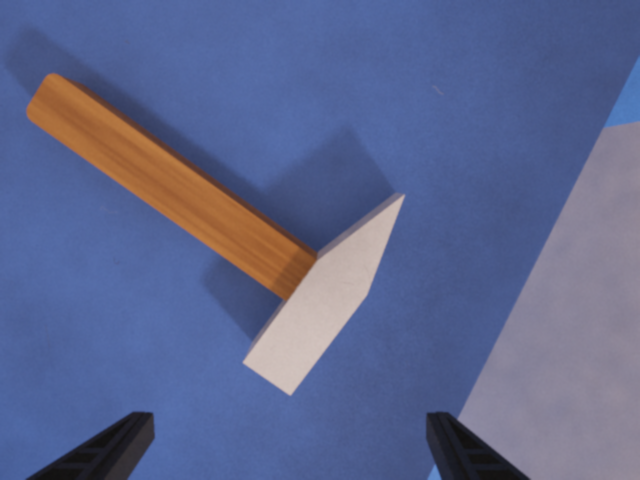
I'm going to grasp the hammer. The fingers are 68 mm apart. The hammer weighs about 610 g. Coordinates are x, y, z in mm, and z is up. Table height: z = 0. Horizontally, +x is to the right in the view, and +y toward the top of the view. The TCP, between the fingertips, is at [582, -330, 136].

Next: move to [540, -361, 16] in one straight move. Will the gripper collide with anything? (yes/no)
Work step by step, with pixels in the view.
Path of the gripper's tip: [289, 424] to [227, 358]
Height above the table: 136 mm to 16 mm
After 117 mm, a finger hits the hammer at [300, 368].
Answer: yes

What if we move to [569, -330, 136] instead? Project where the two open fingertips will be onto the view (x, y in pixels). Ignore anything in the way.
[103, 424] and [373, 424]

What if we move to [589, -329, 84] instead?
[226, 346] and [414, 345]

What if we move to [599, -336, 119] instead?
[235, 413] and [471, 413]
